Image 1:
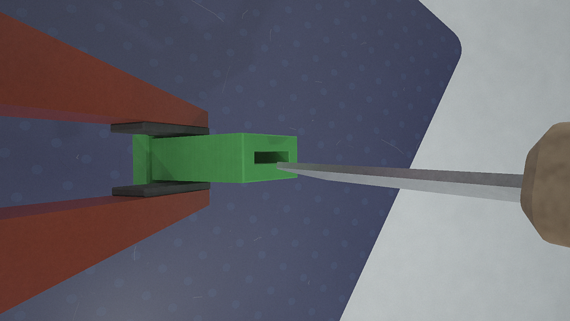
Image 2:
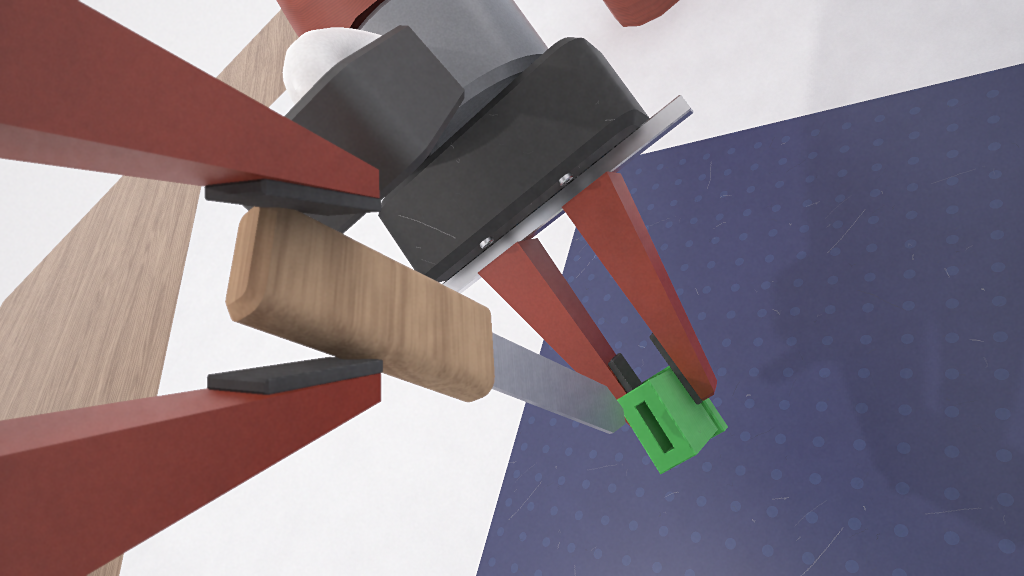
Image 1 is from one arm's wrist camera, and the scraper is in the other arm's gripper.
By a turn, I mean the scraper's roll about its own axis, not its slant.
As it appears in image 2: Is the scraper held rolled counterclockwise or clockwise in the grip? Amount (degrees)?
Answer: 23.1° counterclockwise

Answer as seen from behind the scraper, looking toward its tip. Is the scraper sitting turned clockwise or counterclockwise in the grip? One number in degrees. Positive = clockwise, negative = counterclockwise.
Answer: -23.1

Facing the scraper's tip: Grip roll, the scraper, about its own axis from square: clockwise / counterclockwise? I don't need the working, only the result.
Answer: Clockwise

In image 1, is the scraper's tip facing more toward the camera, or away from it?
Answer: Away

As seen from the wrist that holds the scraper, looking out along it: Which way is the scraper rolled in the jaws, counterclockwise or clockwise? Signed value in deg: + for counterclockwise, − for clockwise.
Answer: 23.1
